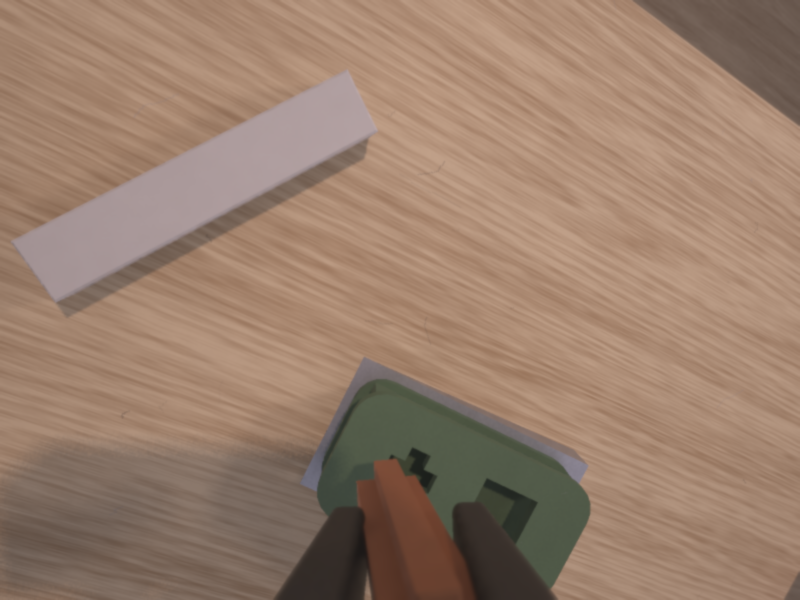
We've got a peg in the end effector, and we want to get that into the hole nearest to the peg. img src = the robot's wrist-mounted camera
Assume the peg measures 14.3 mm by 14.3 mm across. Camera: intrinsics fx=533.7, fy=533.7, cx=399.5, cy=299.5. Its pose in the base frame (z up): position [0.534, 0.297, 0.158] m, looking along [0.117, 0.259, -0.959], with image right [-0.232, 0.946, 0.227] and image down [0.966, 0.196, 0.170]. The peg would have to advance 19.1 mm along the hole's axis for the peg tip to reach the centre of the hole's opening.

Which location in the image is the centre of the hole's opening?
(409, 474)
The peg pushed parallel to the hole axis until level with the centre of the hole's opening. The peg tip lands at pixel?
(383, 458)
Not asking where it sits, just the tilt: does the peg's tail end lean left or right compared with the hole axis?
right
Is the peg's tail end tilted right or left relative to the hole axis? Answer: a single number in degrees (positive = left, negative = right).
-5
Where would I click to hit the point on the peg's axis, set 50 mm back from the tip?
(419, 584)
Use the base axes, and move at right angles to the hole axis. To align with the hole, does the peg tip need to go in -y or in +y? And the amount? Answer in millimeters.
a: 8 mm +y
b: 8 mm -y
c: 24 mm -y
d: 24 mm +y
a
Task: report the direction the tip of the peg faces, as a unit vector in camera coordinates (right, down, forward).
[-0.12, 0.06, 0.99]
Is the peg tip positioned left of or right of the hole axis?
left
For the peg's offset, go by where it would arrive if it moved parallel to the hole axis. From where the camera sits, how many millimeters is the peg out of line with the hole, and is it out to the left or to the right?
7 mm, to the left
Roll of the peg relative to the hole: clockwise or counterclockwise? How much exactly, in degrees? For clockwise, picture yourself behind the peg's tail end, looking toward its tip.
counterclockwise, 29 degrees
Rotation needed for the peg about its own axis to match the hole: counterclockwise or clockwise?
clockwise
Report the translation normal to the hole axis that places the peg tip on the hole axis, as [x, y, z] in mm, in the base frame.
[2.9, 8.0, 1.6]
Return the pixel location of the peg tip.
(386, 489)
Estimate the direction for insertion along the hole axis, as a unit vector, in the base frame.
[0.04, 0.18, -0.98]
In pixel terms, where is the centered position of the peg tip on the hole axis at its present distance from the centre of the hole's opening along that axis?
(416, 506)
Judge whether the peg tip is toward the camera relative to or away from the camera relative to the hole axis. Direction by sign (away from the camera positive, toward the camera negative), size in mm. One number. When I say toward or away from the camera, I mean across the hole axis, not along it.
-6
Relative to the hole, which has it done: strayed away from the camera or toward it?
toward
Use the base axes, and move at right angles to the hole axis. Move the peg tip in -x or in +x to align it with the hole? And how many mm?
+x, 3 mm
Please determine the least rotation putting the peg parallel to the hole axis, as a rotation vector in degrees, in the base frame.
[1, 9, 2]
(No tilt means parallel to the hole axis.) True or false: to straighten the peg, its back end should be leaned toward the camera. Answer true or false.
false
